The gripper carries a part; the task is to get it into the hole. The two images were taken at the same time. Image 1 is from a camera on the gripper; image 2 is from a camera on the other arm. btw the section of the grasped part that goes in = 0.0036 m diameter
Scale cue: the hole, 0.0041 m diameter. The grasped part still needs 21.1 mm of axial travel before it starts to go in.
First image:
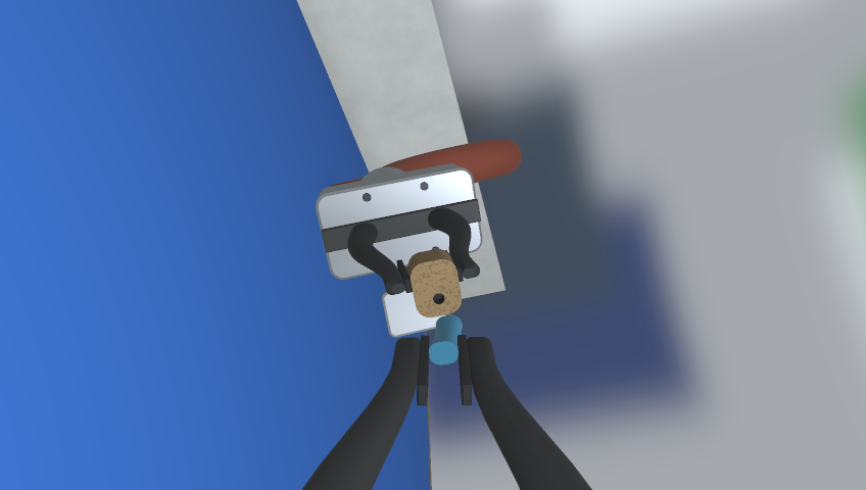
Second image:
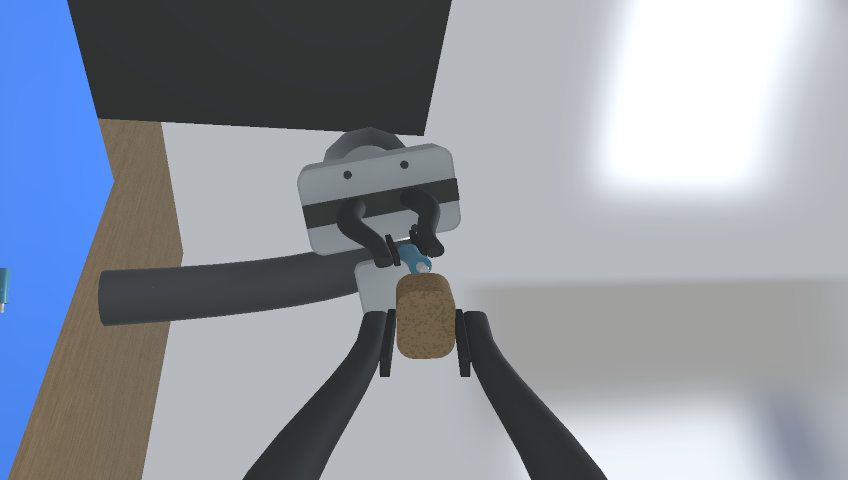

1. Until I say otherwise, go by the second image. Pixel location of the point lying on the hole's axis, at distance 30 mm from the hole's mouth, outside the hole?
(419, 264)
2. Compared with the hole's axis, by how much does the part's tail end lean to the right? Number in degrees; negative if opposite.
-11.5
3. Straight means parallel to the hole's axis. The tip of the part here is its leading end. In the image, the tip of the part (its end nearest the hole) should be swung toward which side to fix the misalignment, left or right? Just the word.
left
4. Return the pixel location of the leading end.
(424, 270)
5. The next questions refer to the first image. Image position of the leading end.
(450, 319)
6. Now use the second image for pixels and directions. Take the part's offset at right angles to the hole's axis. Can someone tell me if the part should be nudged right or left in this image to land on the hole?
It should be nudged left.
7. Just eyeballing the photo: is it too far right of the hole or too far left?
It's too far right.
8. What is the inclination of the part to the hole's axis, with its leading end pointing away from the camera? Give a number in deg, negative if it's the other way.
0.0
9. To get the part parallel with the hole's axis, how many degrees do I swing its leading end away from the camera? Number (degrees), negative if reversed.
0.0
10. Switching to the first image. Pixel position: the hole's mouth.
(438, 298)
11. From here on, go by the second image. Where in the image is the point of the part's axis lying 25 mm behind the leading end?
(408, 253)
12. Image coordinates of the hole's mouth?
(423, 292)
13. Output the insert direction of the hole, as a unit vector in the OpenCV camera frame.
[0.06, 0.26, -0.96]
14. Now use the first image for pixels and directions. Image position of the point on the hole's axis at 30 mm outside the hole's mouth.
(449, 329)
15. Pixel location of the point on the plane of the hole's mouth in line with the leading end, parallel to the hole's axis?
(442, 298)
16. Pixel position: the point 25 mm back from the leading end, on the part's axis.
(443, 351)
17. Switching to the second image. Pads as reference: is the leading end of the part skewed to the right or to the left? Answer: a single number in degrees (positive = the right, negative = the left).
+5.2
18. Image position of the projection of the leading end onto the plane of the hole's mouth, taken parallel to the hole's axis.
(428, 292)
